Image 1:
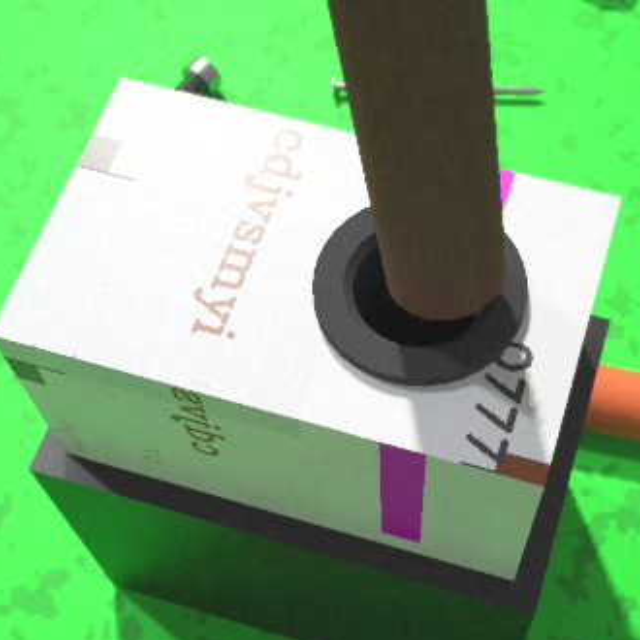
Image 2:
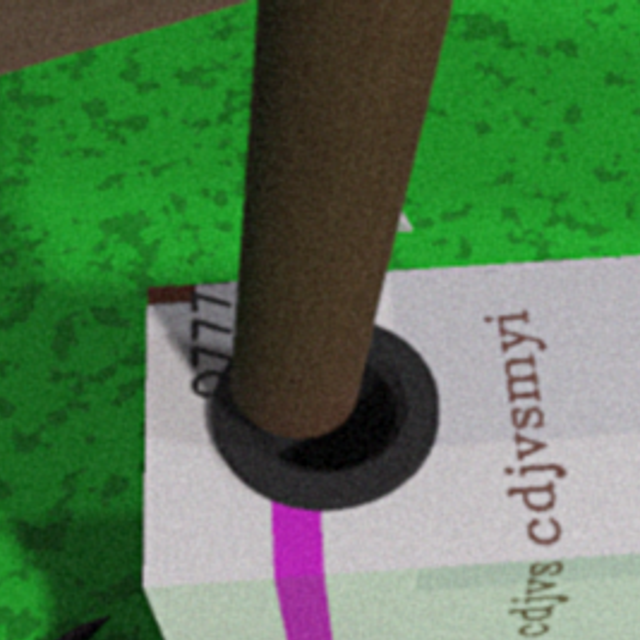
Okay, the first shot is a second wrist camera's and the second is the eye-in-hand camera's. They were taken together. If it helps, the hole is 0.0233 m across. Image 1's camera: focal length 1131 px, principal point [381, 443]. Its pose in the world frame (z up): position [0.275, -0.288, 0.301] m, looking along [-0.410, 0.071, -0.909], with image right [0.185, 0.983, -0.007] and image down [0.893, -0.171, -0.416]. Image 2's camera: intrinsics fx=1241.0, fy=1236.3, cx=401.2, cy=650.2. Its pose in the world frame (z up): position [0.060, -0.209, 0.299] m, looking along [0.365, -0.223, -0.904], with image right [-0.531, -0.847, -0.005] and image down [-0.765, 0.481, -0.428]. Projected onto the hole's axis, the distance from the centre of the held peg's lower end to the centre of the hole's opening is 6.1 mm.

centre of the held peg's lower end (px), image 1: [446, 272]
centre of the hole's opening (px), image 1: [419, 283]
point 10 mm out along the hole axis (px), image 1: [421, 250]
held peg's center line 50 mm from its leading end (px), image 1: [410, 23]
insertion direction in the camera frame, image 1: [0.01, 0.42, 0.91]
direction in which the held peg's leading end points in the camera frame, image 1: [0.14, 0.52, 0.84]
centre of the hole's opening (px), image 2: [325, 405]
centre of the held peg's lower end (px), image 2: [294, 382]
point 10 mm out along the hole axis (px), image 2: [321, 366]
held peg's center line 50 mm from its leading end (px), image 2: [330, 152]
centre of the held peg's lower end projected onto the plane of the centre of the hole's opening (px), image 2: [297, 405]
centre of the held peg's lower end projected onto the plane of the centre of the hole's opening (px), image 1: [444, 291]
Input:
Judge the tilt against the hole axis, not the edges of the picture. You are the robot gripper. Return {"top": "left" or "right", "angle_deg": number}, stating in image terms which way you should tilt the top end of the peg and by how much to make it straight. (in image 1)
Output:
{"top": "right", "angle_deg": 8.2}
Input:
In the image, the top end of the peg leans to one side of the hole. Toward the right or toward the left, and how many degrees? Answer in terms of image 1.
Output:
Toward the left, 8.2°
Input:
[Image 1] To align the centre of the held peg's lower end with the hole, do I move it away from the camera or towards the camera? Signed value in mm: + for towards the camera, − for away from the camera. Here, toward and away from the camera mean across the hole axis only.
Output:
-1.3
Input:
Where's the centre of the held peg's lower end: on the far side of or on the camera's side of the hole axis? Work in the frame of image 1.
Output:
camera's side
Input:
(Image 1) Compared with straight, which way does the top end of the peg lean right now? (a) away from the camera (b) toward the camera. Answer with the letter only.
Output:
a
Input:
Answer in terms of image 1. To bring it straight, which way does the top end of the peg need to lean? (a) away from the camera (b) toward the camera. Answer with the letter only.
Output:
b
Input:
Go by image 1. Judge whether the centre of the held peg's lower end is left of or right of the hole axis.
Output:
right
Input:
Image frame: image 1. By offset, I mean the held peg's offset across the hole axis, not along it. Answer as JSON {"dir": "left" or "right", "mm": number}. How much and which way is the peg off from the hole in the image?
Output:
{"dir": "right", "mm": 4.3}
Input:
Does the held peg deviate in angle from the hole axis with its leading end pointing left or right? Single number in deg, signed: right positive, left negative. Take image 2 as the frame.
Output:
-9.3
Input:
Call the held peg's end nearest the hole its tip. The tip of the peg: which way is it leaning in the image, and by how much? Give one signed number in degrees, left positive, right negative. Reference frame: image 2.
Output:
9.3°
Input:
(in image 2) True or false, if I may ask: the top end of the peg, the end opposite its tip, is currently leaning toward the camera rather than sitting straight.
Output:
True
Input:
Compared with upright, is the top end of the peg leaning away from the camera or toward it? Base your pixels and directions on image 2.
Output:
toward
